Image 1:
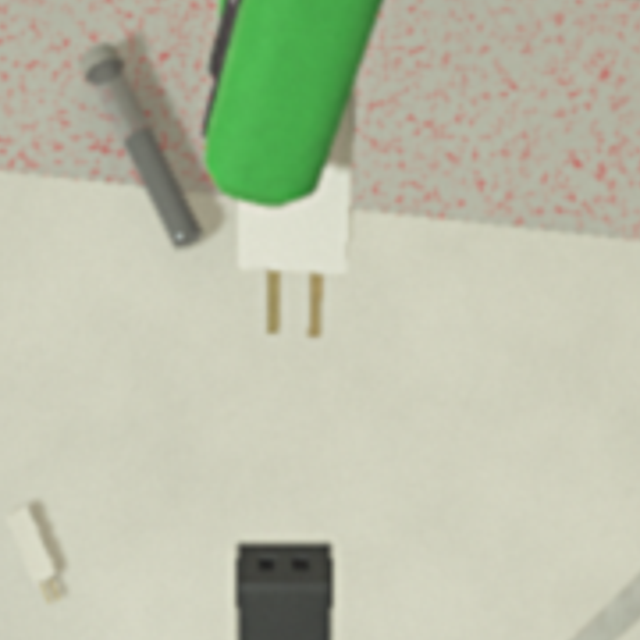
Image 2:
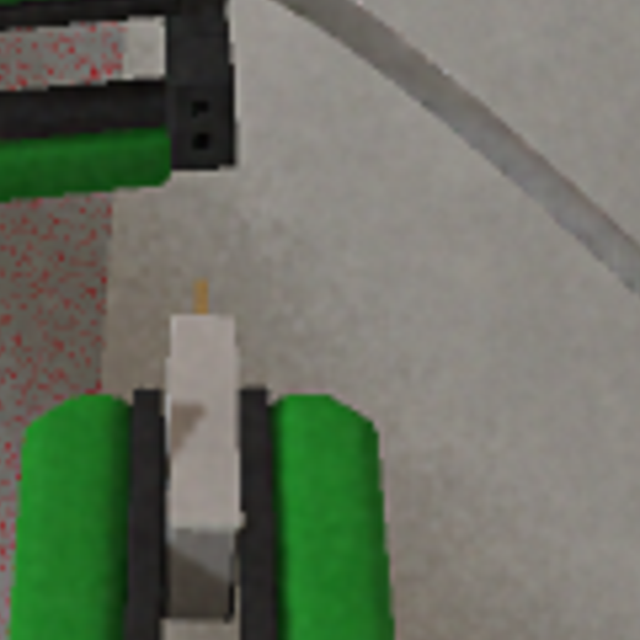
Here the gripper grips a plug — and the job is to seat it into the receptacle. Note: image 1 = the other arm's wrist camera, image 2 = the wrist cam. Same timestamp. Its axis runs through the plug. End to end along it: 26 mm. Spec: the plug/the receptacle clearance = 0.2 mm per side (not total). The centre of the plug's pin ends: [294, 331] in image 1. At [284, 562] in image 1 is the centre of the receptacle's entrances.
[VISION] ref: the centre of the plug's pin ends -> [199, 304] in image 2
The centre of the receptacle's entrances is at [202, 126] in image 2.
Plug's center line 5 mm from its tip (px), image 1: [294, 268]
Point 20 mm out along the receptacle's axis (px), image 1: [284, 360]
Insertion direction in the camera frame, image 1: [0.00, 0.67, 0.74]
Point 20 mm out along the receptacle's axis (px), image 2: [214, 268]
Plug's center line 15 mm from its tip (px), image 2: [200, 447]
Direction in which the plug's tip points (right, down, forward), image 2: [-0.02, -0.44, 0.90]
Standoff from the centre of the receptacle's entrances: 23.2 mm
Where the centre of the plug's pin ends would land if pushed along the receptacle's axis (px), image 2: [188, 134]
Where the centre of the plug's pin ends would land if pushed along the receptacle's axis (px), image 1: [292, 573]

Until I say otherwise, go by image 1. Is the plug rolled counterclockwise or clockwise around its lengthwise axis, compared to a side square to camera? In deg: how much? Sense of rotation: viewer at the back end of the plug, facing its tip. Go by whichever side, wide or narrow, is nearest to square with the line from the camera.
Clockwise, 5 degrees

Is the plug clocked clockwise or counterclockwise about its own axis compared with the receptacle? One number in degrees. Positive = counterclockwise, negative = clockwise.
-5

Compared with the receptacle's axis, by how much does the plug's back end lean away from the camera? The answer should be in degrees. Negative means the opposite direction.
-2

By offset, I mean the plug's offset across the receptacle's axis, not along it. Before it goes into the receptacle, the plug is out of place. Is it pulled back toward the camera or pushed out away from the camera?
Pulled back

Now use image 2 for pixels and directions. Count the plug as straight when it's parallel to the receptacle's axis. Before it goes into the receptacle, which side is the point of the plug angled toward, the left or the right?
It's angled toward the right.

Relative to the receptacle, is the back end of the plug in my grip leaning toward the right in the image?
No
